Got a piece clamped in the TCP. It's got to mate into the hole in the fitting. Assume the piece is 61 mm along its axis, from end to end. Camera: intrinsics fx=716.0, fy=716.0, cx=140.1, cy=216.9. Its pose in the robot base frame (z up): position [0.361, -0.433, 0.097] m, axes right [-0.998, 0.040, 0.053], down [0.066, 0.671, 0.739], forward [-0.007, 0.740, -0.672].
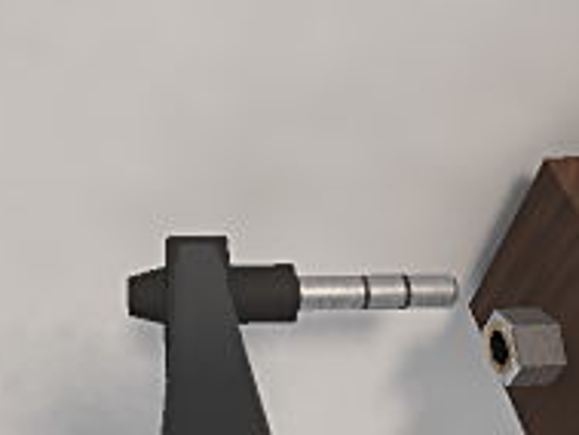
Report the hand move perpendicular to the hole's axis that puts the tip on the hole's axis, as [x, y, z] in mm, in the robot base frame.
[0.0, 9.5, 7.2]
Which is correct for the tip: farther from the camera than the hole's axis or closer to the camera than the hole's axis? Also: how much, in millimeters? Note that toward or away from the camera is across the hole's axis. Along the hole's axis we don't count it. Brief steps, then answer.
Tip at (453, 290), hole at (498, 347)
Gap along the axis ≈ 8.9 mm
Pushed straight in, it lands at (500, 287)
Its miss has a component of 10.7 px closer to the camera
Scale that way ≈ 2.61 px/mm
Offset = 10.7 / 2.61 = 4.1 mm
=> 4.1 mm closer
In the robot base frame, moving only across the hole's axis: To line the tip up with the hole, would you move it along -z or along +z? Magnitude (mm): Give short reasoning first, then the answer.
Move down in the image ≈ 11.2 mm, along [0.00, 0.54, 0.84]
Move farther from the camera ≈ 4.1 mm, along [0.00, 0.84, -0.54]
z: 11.2 × 0.84 + 4.1 × -0.54 = 7.2 mm
=> 7.2 mm +z
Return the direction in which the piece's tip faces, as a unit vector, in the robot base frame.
[-1.00, 0.03, 0.04]
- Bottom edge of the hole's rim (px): (501, 366)
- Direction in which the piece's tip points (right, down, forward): [1.00, -0.02, 0.00]
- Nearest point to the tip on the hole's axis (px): (452, 351)
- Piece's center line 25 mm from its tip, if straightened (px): (319, 299)
